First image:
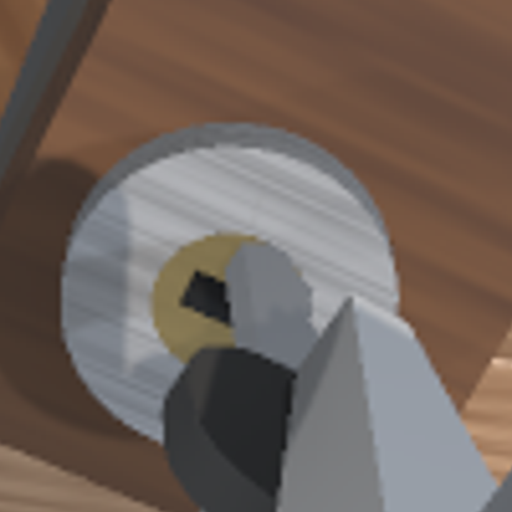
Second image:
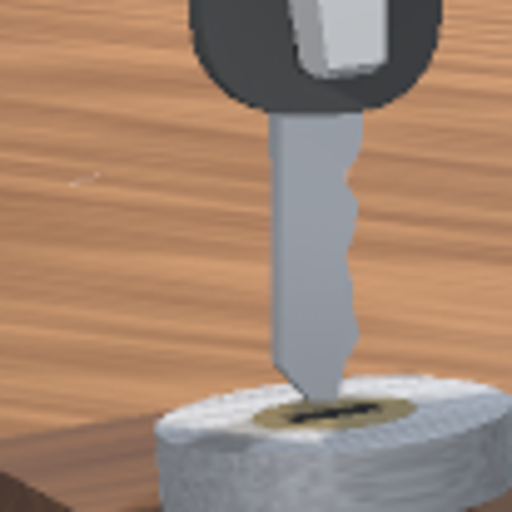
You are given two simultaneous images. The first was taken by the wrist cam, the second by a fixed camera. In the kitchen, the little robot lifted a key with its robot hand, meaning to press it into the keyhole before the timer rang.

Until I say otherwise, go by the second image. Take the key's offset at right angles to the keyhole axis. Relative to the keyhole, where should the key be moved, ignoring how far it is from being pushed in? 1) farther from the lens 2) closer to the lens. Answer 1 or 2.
2
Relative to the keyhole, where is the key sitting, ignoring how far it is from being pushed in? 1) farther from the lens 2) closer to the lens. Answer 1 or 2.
1
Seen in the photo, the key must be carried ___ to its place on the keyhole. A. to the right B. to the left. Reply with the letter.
A
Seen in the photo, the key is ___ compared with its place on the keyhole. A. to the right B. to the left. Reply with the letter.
B
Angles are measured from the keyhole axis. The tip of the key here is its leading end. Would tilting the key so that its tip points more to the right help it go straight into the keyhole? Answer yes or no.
yes
